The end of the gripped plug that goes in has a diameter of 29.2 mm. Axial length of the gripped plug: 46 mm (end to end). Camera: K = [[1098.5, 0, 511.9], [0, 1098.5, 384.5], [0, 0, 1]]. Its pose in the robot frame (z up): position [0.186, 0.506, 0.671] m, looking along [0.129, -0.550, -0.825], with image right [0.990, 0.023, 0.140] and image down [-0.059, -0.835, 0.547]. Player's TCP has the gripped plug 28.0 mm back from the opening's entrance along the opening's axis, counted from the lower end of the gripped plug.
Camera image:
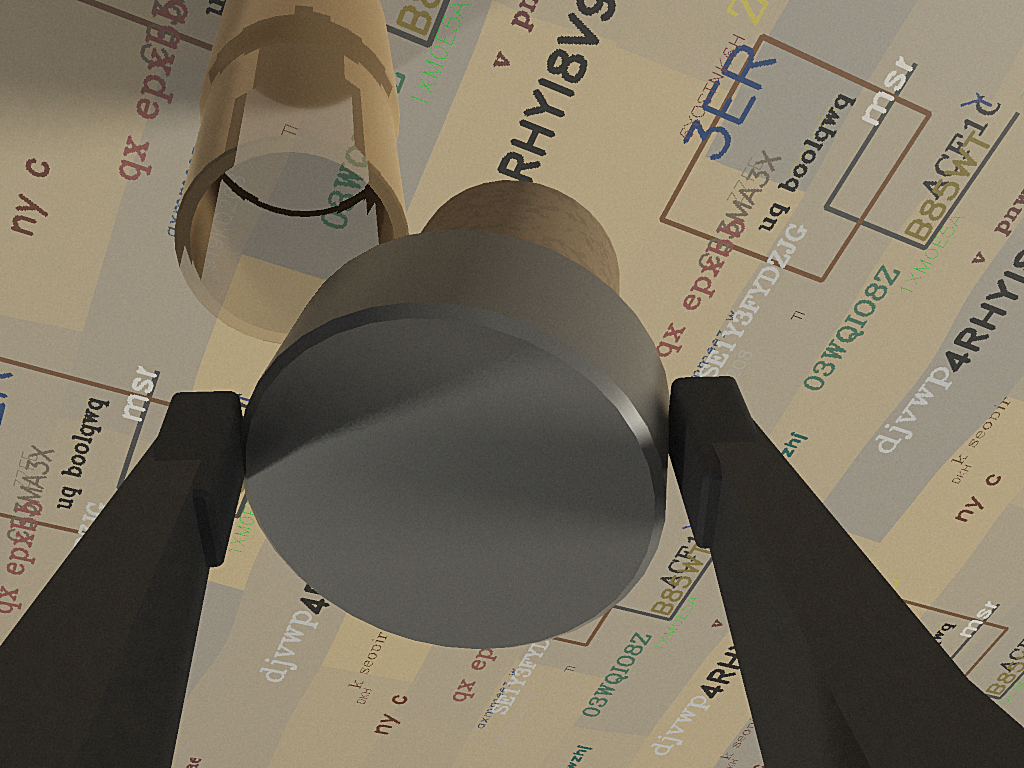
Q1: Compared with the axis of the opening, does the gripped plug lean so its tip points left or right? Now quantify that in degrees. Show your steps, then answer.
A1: Tip at (516, 277)
30 mm back along its center line: (475, 406)
If it were straight, that would be at (556, 409)
The difference has a component of 79.6 px left
At about 9.41 px/mm, that's 79.6 / 9.41 = 8.5 mm
Its tail end leans asin(8.5 / 30) = 16° that way, so its tip points right
Final answer: right, 16°

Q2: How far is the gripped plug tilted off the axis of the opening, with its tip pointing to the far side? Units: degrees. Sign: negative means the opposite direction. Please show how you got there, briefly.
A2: If it were straight, the gripped plug would be seen about 29° from end-on
It's seen about 28° from end-on
Its tail end leans 29 - 28 = 1° to the near side, so its tip points to the far side
Final answer: +1

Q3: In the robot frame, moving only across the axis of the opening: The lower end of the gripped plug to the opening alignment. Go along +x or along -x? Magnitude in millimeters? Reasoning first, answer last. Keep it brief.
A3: Move right ≈ -29.9 mm, along [1.00, 0.07, 0.00]
Move to the far side ≈ 6.0 mm, along [0.07, -1.00, 0.00]
x: -29.9 × 1.0 + 6.0 × 0.07 = -29.5 mm
Final answer: -x, 29.5 mm

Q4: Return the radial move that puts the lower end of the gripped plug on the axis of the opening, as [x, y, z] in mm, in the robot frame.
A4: [-29.4, -8.1, 0.0]

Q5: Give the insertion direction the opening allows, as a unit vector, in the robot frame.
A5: [0.00, 0.00, -1.00]

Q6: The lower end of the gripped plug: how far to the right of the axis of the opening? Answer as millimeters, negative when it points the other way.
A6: +29.9

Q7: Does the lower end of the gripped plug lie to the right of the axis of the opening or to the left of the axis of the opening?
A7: right

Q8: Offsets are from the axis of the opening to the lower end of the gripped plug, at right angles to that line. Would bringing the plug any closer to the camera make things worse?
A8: Yes

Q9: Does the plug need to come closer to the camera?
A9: No.

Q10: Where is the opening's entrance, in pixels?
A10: (294, 247)

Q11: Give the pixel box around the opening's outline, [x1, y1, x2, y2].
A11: [190, 152, 394, 333]

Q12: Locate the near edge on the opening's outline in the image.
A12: (277, 152)

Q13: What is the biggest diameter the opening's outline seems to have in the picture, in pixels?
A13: 205 px

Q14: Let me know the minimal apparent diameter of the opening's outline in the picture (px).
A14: 180 px

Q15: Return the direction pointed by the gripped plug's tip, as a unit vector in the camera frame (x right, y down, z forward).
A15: [0.15, -0.54, 0.83]

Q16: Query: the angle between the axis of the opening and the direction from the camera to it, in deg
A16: 26°

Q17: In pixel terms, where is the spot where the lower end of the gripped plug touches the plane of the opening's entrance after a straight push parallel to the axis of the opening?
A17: (489, 190)

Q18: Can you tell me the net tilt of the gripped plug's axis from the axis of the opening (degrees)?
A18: 16°
